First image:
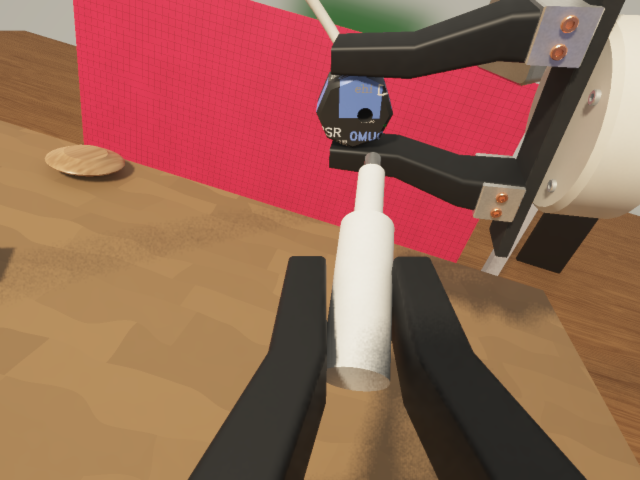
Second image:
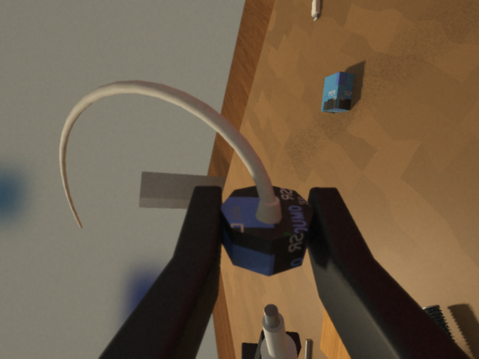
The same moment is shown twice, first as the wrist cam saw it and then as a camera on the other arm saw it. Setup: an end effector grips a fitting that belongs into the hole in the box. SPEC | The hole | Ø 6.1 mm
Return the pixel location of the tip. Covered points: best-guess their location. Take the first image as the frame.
(373, 158)
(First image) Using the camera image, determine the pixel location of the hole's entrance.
(365, 115)
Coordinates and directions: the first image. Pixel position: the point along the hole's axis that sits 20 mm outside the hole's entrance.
(366, 138)
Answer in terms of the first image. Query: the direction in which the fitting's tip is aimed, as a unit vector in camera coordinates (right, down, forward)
[0.14, -0.78, 0.61]
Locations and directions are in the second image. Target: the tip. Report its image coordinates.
(270, 310)
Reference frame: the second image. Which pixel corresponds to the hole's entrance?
(265, 253)
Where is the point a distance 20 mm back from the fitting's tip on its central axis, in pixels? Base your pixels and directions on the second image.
(275, 335)
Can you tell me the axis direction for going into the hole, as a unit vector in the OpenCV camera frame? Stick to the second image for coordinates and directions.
[0.01, -0.87, -0.50]
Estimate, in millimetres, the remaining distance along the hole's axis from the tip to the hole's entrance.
27.7 mm
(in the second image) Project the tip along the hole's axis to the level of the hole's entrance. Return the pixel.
(276, 258)
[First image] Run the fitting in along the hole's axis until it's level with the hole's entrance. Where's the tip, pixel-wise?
(369, 123)
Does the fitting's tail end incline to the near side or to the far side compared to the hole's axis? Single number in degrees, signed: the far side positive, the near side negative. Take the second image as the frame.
7
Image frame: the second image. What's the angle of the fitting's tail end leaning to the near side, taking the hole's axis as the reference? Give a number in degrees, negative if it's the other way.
-7
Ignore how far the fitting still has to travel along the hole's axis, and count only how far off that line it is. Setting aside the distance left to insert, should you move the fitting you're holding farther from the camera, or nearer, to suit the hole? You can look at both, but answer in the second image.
Farther
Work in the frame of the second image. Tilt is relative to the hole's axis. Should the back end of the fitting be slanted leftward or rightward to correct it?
It should be slanted leftward.
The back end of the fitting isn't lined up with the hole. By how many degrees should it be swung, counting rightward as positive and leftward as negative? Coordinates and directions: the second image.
-9°
